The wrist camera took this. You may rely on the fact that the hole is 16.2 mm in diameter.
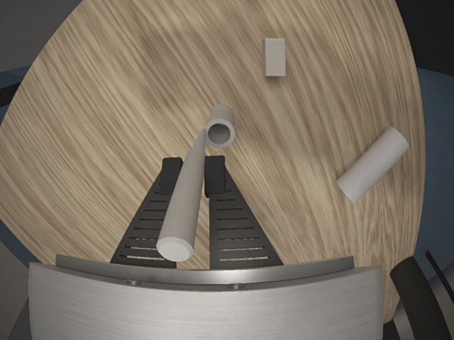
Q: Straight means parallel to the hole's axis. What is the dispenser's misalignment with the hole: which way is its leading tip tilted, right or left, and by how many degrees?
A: Left, 2 degrees
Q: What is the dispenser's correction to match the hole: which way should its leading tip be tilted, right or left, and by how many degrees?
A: Right, 2 degrees
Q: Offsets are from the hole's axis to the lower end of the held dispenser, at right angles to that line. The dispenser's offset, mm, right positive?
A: -11.3 mm
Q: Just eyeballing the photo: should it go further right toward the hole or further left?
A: It should go further right.
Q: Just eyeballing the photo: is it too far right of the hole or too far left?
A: It's too far left.
